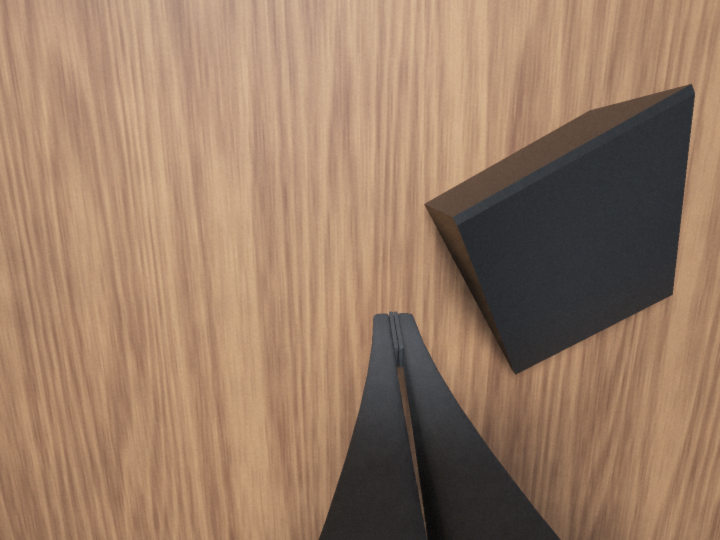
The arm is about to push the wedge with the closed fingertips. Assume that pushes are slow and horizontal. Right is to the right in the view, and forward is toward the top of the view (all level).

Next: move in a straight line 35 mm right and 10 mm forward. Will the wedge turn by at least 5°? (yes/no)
yes

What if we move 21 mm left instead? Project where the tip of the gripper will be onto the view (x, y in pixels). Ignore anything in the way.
(312, 321)

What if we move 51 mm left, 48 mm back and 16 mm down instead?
(230, 445)

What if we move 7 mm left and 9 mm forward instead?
(365, 288)

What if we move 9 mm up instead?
(395, 332)
